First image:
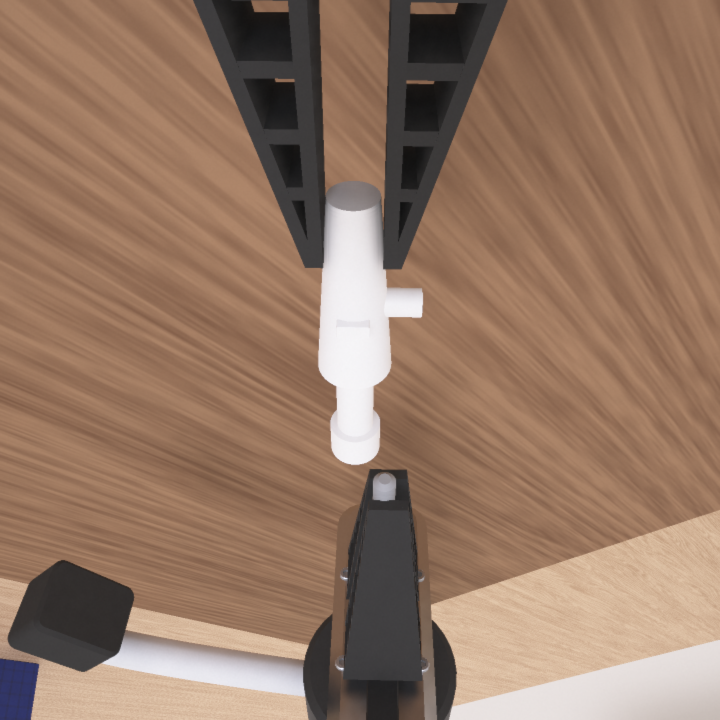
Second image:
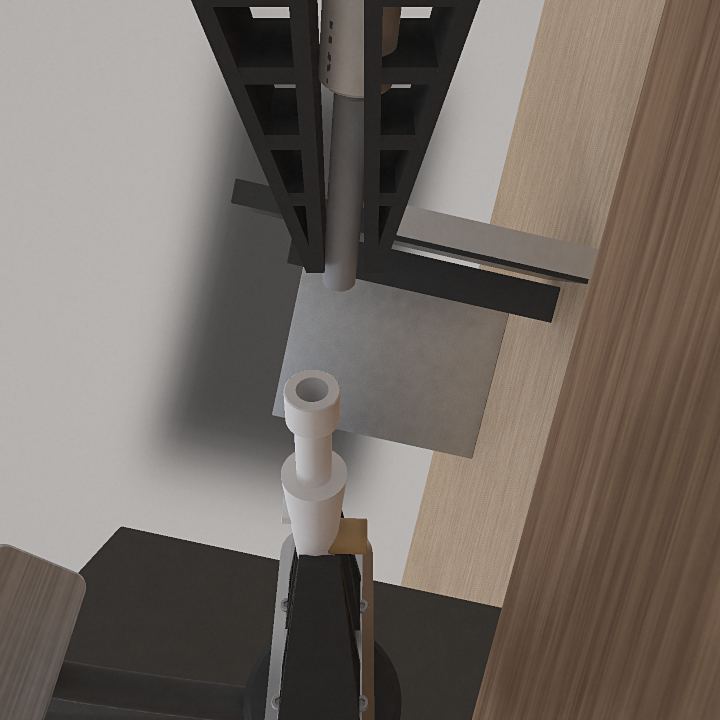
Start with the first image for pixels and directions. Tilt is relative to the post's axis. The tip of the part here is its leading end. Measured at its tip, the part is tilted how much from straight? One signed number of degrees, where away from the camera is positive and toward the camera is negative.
-3°
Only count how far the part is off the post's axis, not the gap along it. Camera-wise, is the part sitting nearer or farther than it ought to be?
nearer
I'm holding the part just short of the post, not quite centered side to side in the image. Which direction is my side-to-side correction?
Rightward.
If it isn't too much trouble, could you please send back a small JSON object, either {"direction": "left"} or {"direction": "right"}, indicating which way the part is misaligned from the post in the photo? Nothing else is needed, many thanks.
{"direction": "left"}
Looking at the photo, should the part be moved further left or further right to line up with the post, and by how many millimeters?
Further right, 8 mm
